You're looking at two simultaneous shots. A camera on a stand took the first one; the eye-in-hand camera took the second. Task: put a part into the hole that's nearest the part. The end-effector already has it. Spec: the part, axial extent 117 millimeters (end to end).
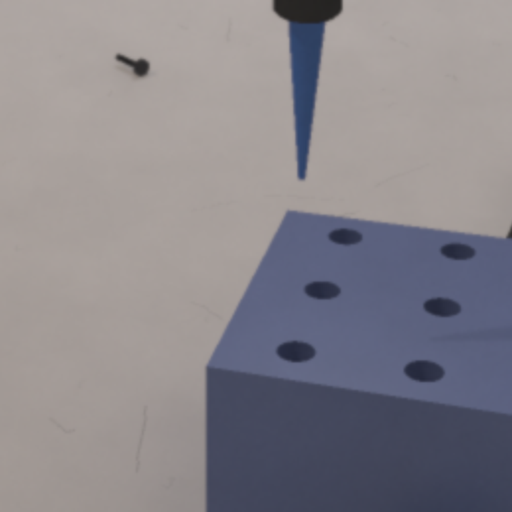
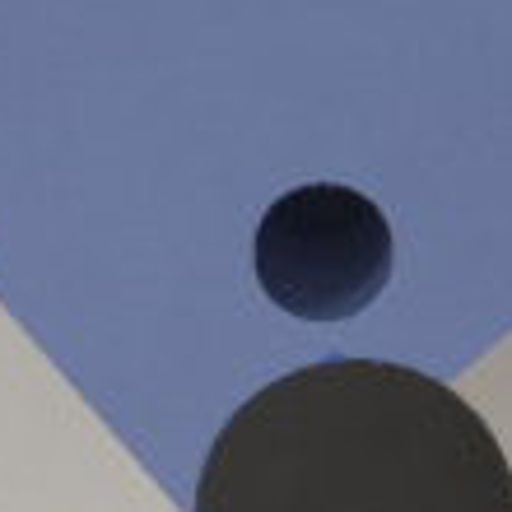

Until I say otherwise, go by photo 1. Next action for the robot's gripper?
It's lined up and straight, so guide it straight in.
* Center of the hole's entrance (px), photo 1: [295, 351]
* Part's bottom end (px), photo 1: [301, 178]
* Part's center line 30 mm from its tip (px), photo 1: [305, 48]
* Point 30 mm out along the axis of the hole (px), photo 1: [299, 232]
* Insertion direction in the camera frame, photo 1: [0.00, 0.93, 0.37]
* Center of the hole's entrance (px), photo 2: [323, 252]
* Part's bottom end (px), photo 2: [334, 366]
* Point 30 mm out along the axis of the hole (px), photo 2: [330, 331]
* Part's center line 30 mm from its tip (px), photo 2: [350, 478]
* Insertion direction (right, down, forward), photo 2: [0.01, -0.17, 0.98]
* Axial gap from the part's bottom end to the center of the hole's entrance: 42.8 mm
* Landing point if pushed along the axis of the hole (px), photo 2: [323, 248]
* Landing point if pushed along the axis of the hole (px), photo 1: [296, 351]
